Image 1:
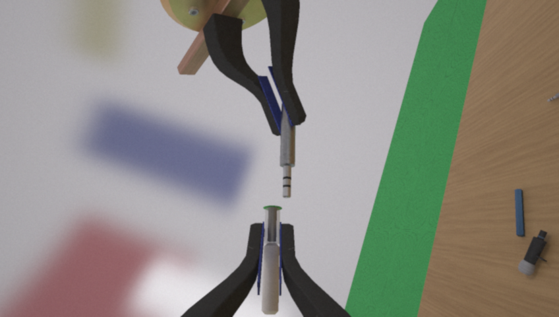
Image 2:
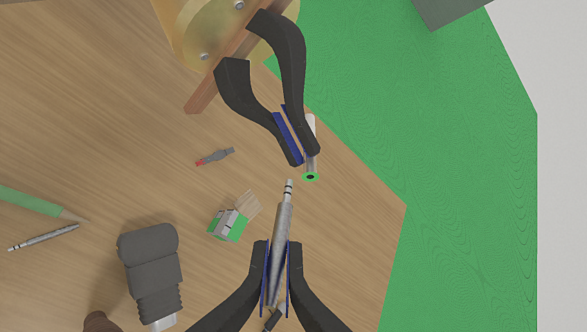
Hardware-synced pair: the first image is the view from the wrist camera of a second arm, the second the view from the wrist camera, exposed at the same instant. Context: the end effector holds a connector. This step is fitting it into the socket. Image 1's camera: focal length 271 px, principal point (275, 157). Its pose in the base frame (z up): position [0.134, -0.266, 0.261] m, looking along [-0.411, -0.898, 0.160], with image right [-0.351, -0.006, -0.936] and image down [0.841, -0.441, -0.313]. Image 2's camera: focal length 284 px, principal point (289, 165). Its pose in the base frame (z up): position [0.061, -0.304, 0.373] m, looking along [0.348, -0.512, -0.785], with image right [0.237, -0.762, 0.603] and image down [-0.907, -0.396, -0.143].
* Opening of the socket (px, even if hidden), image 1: (272, 208)
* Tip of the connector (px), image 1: (286, 197)
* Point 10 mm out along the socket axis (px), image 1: (273, 186)
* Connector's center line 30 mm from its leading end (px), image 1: (288, 131)
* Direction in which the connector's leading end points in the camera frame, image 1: [-0.03, 0.95, -0.33]
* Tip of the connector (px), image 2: (289, 180)
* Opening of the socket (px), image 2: (310, 176)
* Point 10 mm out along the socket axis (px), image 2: (310, 195)
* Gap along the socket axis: 2.4 mm
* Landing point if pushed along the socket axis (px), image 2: (289, 175)
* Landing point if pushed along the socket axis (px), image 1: (286, 203)
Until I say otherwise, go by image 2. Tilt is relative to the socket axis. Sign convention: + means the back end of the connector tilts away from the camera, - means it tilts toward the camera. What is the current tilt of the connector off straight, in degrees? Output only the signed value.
-4.1
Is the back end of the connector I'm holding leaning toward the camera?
Yes.
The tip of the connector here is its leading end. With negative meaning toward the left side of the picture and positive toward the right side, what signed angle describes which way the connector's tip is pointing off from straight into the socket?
+5.9°
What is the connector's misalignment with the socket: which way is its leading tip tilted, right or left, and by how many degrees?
Right, 5.9 degrees
